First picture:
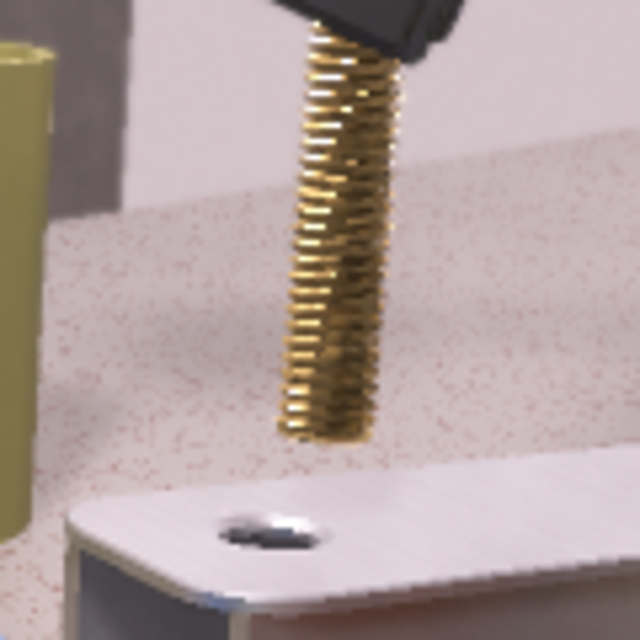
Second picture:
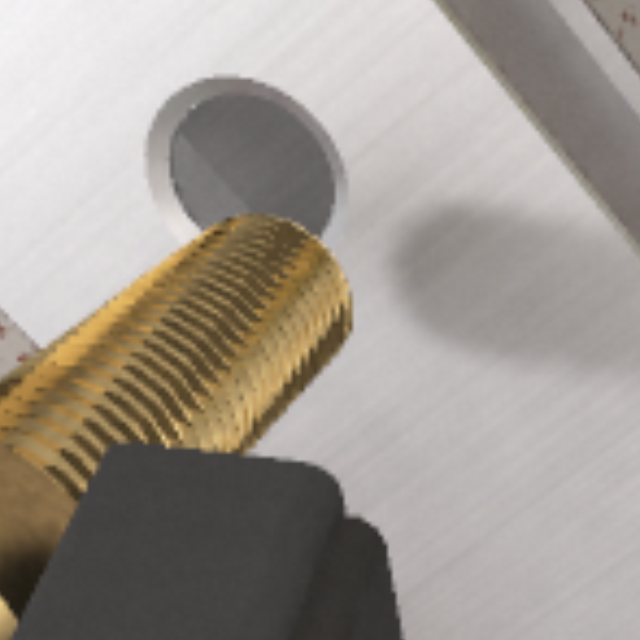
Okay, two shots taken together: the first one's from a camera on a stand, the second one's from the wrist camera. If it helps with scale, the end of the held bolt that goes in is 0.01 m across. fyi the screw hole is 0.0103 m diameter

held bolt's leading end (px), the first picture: [324, 434]
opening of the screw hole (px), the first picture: [271, 531]
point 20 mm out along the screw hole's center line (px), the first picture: [285, 330]
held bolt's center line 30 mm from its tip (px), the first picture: [349, 130]
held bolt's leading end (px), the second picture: [272, 293]
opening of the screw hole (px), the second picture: [247, 181]
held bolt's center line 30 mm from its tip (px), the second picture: [67, 478]
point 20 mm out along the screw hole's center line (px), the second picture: [124, 265]
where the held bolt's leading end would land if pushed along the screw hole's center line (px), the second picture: [318, 254]
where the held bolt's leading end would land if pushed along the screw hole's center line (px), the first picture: [318, 525]

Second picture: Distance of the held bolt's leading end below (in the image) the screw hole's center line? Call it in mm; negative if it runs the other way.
4.6

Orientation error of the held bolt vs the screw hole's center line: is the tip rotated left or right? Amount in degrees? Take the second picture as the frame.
0 degrees

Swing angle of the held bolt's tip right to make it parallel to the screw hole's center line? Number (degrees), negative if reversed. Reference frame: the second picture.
0
